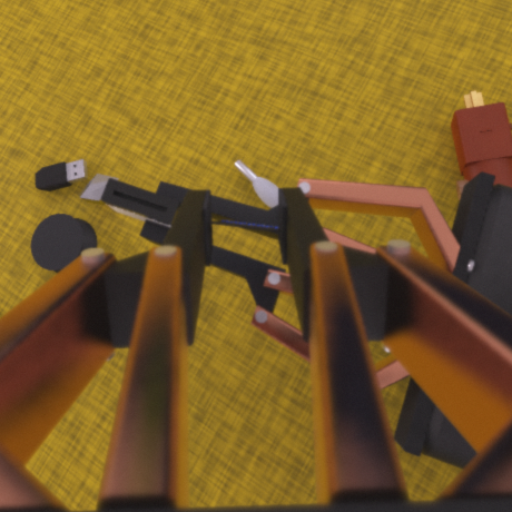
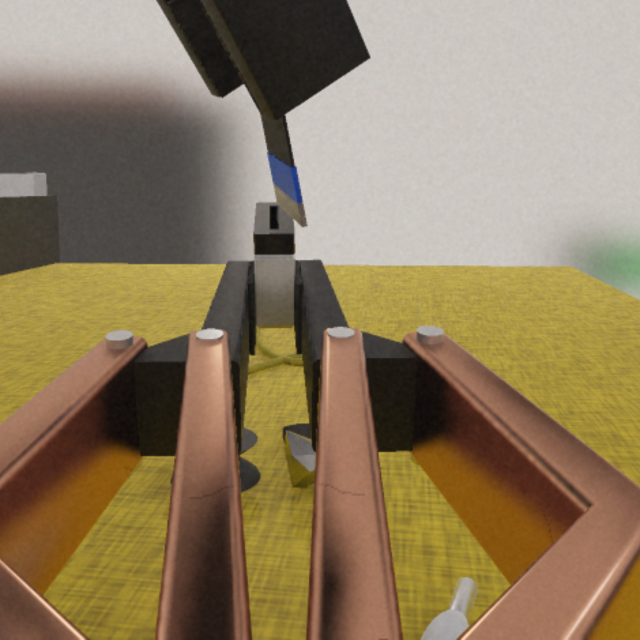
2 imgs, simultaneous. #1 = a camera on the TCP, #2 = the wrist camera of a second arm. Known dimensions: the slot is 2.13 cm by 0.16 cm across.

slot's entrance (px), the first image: [139, 200]
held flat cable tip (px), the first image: [254, 225]
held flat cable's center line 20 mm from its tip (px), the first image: [248, 226]
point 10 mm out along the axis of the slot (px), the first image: [133, 195]
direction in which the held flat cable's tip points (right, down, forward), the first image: [0.10, 0.02, 0.99]
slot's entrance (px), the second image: [274, 216]
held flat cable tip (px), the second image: [291, 213]
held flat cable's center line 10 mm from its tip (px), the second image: [280, 158]
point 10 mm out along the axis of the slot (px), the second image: [273, 176]
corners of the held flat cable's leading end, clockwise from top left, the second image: [277, 203], [281, 202], [307, 226], [302, 227]
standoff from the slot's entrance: 0.0129 m
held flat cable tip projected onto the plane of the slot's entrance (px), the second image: [291, 281]
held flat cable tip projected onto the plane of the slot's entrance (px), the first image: [254, 231]

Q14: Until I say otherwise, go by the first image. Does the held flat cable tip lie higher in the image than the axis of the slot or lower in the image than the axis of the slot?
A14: lower

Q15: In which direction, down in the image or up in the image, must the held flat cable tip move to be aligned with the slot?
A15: up

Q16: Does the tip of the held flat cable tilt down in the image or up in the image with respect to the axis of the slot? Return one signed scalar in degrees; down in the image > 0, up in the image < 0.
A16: -10

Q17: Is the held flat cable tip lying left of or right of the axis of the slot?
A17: right

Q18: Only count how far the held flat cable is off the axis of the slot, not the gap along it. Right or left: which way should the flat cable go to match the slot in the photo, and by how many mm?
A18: Left, 43.7 mm

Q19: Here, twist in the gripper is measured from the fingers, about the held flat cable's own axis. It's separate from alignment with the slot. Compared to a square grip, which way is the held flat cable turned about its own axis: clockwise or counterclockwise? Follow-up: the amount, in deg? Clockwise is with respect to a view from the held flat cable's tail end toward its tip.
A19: 9° clockwise

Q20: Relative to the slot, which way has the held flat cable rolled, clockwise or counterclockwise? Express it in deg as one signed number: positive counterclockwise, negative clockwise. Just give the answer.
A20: 11

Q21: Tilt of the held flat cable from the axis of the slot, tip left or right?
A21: right

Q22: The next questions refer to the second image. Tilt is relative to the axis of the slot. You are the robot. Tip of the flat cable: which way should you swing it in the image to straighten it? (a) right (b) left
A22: b

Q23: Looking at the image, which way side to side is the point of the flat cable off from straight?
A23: Right
